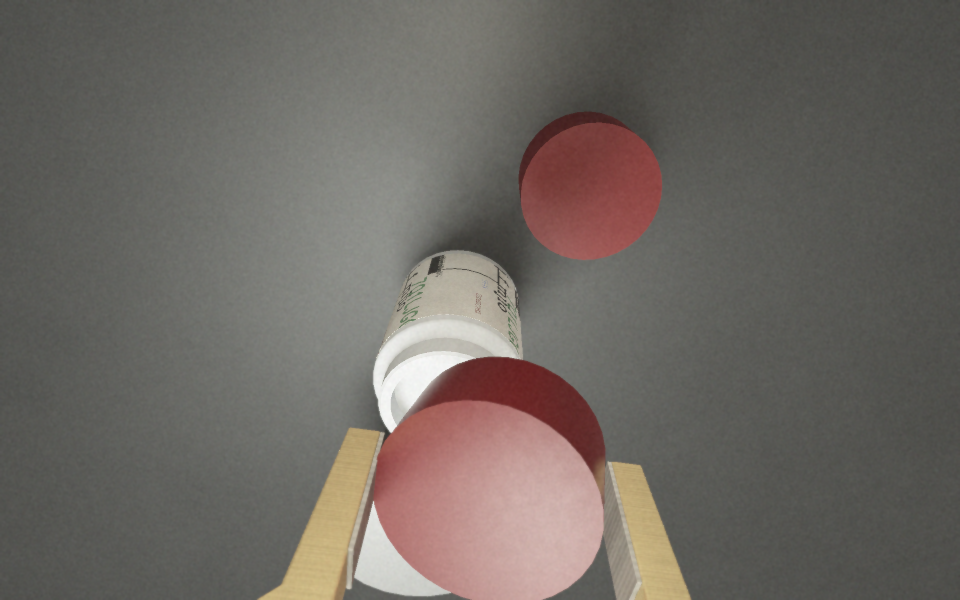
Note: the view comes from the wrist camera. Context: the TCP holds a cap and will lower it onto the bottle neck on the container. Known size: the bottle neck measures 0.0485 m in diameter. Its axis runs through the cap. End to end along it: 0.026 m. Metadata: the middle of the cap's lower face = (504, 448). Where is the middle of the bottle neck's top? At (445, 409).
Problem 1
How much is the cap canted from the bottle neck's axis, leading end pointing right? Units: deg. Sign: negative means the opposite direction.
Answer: +13
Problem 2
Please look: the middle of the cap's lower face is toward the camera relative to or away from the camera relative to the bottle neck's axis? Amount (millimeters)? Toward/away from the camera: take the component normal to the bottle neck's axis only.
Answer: Toward, 21.4 mm
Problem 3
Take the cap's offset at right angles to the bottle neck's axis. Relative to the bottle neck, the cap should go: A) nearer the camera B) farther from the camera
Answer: B
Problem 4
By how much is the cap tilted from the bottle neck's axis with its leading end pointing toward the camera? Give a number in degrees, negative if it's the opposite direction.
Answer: -11
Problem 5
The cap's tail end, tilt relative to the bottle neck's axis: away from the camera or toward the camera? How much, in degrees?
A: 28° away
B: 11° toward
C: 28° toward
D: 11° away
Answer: B
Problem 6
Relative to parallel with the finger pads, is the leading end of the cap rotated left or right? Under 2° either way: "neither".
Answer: Right
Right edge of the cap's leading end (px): (604, 466)
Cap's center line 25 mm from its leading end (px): (483, 506)
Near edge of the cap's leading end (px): (516, 358)
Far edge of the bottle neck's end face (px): (443, 457)
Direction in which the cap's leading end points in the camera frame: [0.22, -0.28, 0.93]
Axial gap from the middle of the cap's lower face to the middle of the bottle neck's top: 40.5 mm
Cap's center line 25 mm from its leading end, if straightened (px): (505, 525)
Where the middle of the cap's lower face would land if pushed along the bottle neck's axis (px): (502, 363)
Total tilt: 16°
